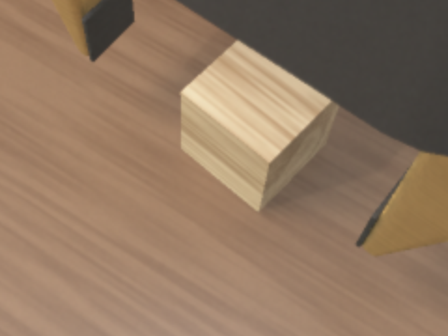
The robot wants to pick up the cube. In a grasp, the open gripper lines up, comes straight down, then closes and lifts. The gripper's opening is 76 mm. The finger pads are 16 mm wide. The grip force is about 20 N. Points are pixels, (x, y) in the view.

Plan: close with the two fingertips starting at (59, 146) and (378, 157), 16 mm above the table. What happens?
It slips out as the fingers close.
